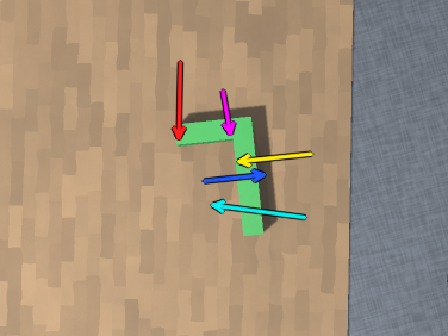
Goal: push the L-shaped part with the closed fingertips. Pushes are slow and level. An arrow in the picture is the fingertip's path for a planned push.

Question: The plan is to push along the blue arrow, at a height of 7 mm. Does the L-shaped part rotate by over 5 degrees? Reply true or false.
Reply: true
